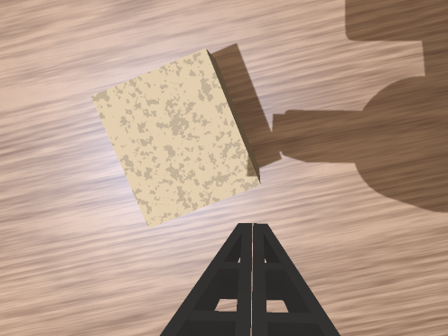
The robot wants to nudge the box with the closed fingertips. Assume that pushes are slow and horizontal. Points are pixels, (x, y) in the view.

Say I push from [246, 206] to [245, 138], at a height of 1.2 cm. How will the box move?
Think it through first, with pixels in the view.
In the view, it goes mostly up.
The center of mass is at [185, 136]. Projected to the push's height, it's at [189, 134].
The push's line passes right of the center of mass.
Pushing up, right of the center of mass, turns it counterclockwise.
Answer: It slides, and turns counterclockwise by about 20° (seen from above).
